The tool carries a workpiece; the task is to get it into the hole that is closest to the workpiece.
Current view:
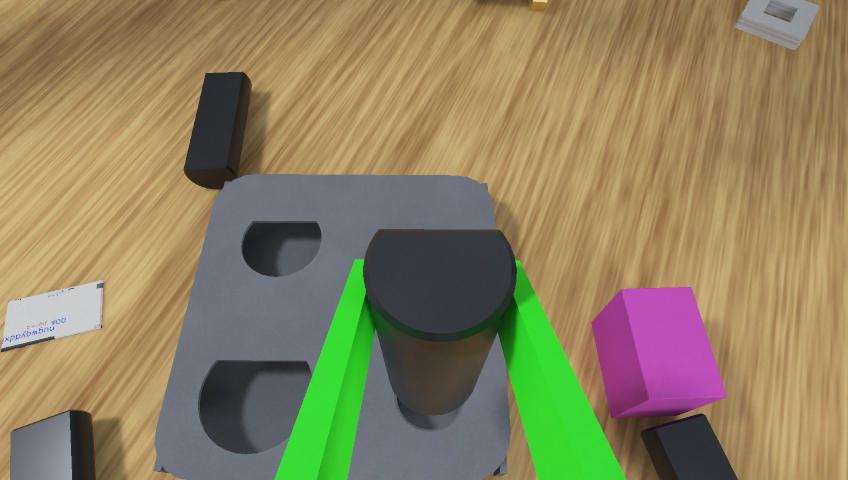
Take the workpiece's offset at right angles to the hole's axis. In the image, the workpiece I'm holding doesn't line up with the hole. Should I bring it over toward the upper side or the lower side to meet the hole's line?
upper

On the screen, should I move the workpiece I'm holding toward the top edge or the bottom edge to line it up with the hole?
top

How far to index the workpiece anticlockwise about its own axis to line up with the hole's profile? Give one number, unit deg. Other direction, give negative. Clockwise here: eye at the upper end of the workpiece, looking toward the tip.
0

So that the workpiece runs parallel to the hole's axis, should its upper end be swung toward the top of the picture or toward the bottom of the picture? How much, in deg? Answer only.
0°
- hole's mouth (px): x=429, y=393
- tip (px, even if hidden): x=432, y=369
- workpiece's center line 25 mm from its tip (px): x=434, y=345
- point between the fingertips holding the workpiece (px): x=436, y=291
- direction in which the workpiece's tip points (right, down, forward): [0.00, 0.48, 0.87]

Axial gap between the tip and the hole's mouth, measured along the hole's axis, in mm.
Hard to tell from nearly end-on: about 50 to 72 mm. A look from the side would settle it.
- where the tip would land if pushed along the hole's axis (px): x=430, y=404
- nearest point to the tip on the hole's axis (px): x=432, y=355
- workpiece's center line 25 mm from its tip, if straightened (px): x=434, y=345
